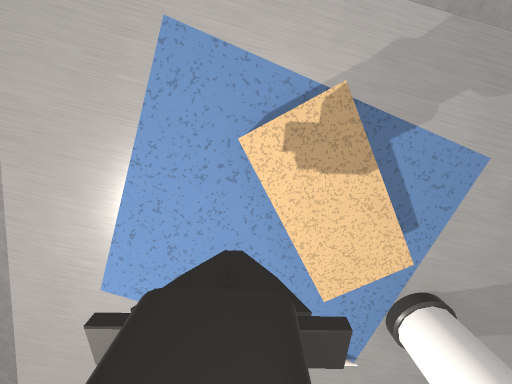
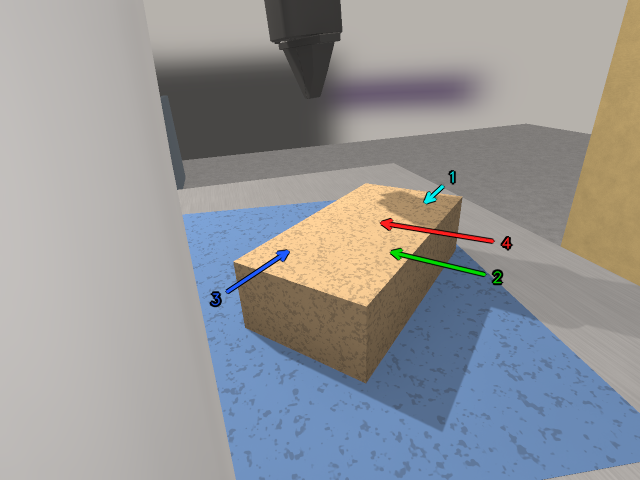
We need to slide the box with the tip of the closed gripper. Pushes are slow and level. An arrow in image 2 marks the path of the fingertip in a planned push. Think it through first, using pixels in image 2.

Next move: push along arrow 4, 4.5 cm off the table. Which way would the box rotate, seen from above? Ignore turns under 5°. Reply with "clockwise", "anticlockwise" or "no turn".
Center of mass: (365, 255)
Path: (492, 241) to (382, 223)
Looking along the push, its line passes 3.6 cm right of the center of mass.
Pushing on the right turns it counterclockwise.
Answer: anticlockwise
